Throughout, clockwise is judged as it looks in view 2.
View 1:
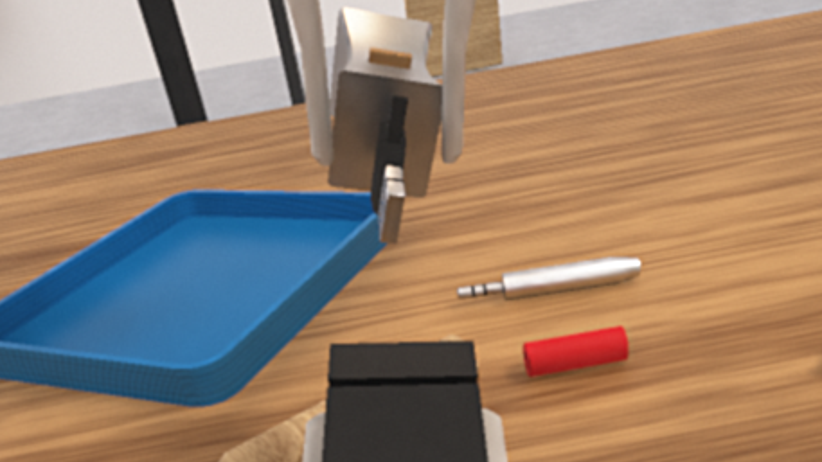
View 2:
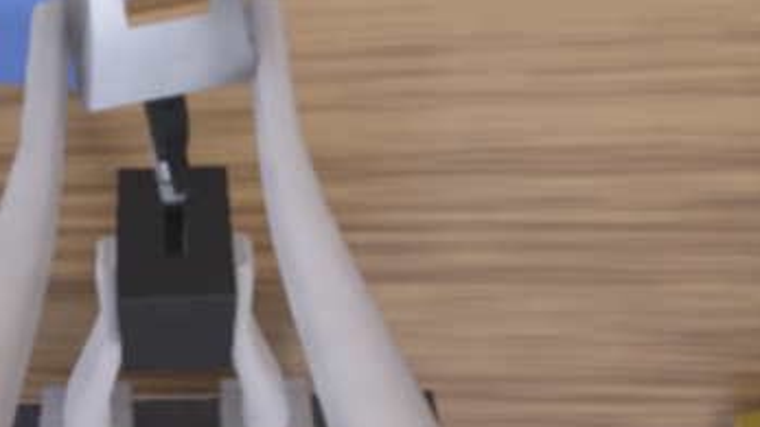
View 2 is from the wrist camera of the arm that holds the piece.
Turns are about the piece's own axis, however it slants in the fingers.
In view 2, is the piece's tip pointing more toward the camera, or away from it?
Away

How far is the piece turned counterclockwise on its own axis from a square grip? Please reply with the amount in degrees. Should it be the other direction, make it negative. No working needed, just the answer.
+10

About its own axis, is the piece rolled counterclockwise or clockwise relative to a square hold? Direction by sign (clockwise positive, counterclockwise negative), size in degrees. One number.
-10
